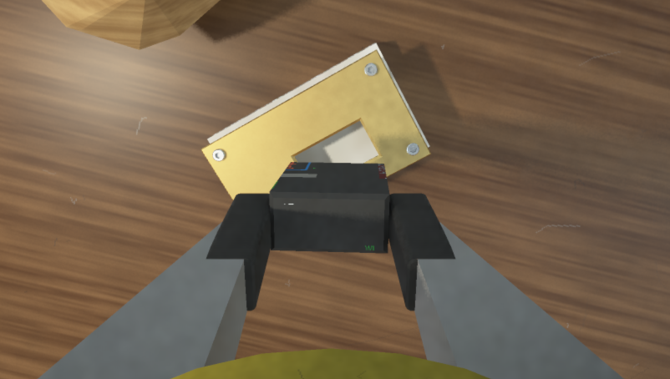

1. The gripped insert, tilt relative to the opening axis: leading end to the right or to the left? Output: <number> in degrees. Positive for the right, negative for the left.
2
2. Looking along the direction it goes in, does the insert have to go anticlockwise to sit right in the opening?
Yes
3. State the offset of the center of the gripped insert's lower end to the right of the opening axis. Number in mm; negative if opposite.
1.3
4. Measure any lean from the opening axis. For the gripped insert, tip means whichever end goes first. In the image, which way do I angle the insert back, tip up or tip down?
Tip up
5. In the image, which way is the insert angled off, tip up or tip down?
Tip down
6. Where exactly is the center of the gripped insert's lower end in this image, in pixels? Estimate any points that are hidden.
x=337, y=185
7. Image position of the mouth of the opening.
x=336, y=156
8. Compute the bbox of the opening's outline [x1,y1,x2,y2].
[293, 120, 379, 190]
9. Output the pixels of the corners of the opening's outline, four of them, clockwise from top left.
x=293, y=156, x=360, y=120, x=379, y=155, x=313, y=190
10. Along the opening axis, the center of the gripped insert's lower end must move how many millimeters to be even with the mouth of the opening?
Hard to tell when looking along the axis: roughly 36 to 57 mm. A look from the side would help.
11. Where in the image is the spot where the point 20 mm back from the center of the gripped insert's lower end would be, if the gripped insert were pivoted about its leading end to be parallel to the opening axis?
x=335, y=204
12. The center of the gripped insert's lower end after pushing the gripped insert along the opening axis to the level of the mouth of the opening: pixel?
x=339, y=156
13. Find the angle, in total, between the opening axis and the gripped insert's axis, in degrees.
3
